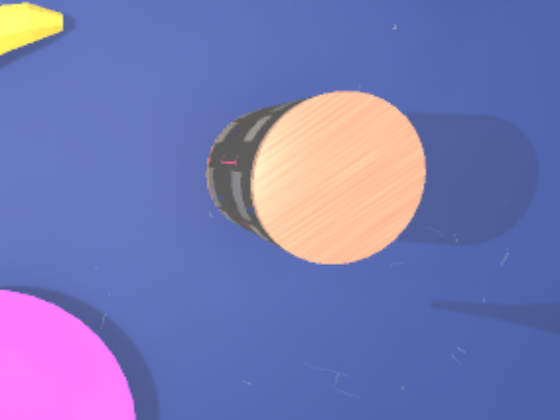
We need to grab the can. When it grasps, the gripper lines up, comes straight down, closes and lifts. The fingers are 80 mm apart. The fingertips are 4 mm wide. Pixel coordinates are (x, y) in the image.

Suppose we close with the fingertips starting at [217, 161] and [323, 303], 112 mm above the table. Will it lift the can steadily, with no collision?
No.
